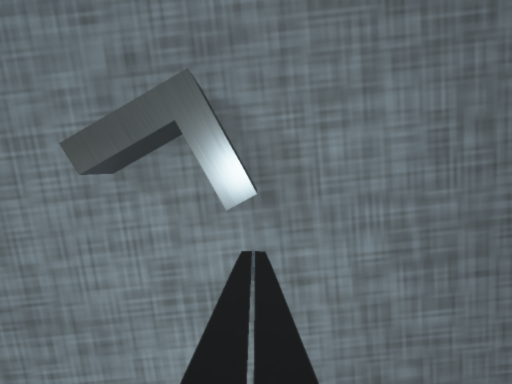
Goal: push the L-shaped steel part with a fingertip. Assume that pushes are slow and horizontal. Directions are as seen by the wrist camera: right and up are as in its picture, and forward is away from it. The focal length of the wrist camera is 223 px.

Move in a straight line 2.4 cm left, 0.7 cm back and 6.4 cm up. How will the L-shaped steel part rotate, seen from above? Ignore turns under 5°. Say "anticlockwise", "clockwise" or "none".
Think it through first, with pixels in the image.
The push goes from (253, 256) to (218, 167).
In the image, it goes mostly up.
The center of mass is at (176, 140).
The push's line passes right of the center of mass.
Pushing up, right of the center of mass, turns it counterclockwise.
Answer: anticlockwise
